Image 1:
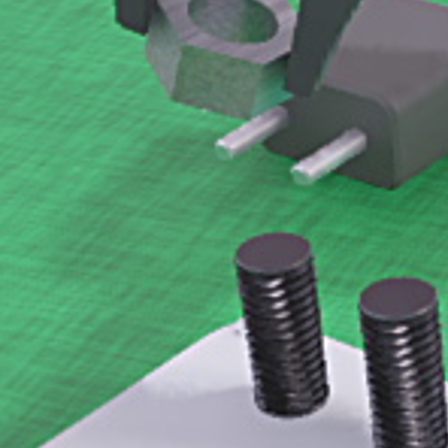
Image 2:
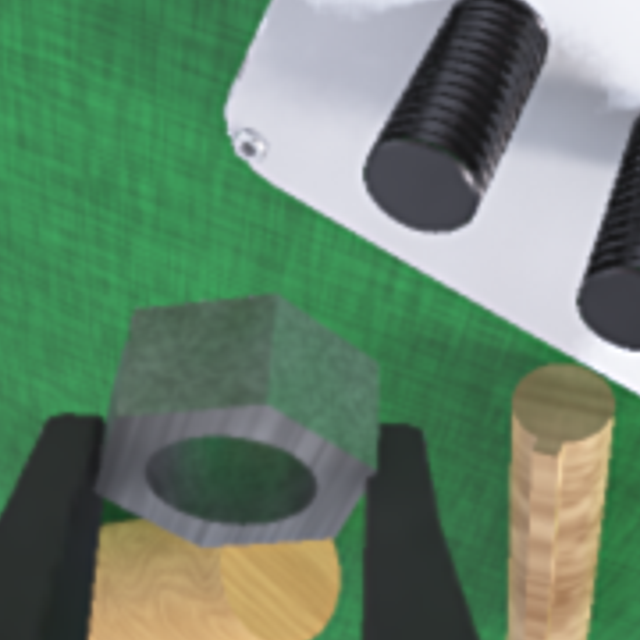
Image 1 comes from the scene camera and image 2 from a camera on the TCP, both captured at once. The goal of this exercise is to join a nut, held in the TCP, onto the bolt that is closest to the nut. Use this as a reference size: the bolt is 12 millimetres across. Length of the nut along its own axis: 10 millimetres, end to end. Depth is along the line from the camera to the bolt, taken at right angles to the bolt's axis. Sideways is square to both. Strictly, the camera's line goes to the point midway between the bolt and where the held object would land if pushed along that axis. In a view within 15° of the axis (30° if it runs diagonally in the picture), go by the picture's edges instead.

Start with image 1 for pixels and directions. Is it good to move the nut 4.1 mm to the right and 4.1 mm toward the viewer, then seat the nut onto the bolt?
Not yet. Tilt the nut's back end 17° to the left and 10° away from the viewer, pivoting on its leading end. Then make that move, and slide it straight on.
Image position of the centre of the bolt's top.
[272, 250]
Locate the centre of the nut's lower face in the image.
[220, 75]
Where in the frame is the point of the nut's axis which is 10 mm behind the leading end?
[233, 18]
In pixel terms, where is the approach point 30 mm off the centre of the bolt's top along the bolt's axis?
[248, 69]
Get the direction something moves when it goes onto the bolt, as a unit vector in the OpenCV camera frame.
[0.01, 0.83, 0.56]
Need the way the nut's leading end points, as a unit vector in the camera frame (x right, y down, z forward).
[-0.32, 0.72, 0.61]
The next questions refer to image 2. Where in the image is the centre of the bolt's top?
[418, 190]
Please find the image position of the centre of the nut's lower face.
[241, 374]
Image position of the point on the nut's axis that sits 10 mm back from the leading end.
[231, 480]
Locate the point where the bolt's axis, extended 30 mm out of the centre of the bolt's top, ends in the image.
[293, 433]
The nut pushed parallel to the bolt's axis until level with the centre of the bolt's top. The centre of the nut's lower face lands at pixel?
[365, 159]
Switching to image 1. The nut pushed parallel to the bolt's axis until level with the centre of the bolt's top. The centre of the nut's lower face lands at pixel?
[243, 240]
